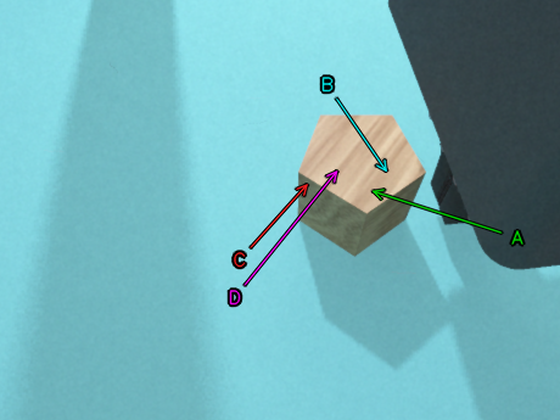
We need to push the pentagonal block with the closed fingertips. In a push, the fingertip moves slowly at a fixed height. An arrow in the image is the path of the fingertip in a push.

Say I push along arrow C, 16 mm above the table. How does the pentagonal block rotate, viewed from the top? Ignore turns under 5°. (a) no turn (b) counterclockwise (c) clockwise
c
